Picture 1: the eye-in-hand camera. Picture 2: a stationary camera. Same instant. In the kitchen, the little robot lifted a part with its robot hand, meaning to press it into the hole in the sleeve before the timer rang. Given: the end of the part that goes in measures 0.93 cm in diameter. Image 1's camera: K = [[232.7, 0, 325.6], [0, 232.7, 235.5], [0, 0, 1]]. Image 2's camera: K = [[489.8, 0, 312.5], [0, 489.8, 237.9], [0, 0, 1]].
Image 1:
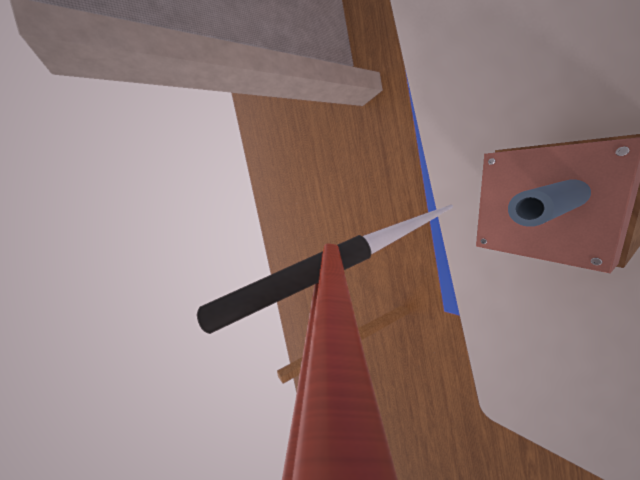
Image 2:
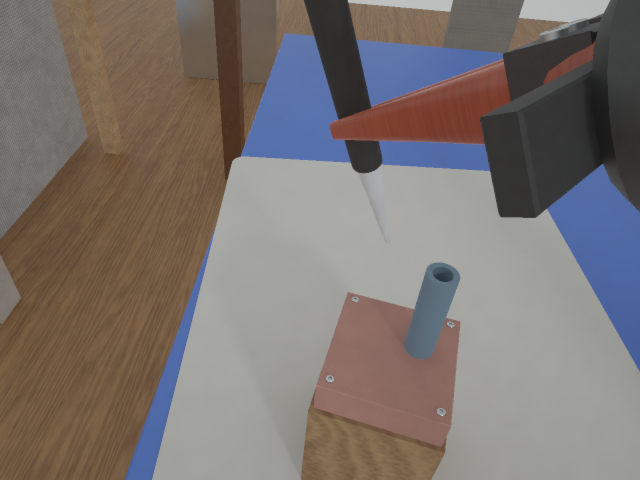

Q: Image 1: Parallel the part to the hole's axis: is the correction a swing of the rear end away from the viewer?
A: no
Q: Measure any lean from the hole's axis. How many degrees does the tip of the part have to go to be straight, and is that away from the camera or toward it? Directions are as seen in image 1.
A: 20°, away from the camera
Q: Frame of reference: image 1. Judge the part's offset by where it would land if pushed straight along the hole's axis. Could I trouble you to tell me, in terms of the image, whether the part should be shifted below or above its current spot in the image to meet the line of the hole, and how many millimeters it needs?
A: Below, 11.0 mm
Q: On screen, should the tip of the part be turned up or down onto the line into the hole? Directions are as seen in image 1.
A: down
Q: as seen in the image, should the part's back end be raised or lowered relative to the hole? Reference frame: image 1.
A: it should be raised.
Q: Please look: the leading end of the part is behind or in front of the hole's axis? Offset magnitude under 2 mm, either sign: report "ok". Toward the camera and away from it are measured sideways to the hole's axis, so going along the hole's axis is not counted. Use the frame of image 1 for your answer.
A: behind
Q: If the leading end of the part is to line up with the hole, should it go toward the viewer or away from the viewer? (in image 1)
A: toward
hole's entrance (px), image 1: (529, 208)
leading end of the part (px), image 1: (451, 206)
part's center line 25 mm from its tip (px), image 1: (410, 225)
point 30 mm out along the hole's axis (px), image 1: (496, 220)
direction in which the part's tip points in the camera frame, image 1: [0.90, -0.39, 0.18]
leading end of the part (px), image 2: (387, 241)
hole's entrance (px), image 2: (443, 274)
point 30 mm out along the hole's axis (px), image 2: (460, 223)
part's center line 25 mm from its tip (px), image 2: (378, 206)
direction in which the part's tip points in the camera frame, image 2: [0.27, 0.60, 0.75]
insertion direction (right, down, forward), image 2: [-0.06, 0.75, 0.66]
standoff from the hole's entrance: 10.6 mm
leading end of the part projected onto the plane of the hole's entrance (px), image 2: (383, 258)
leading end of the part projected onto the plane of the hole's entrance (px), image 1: (463, 203)
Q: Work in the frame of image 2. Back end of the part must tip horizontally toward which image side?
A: Right
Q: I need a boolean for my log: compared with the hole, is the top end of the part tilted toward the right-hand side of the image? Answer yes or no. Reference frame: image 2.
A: no
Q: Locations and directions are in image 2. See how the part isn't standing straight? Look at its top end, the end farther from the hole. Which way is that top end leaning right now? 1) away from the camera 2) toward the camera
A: 2
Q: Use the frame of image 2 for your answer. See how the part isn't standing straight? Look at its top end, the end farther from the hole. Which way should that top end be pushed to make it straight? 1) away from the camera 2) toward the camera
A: 1
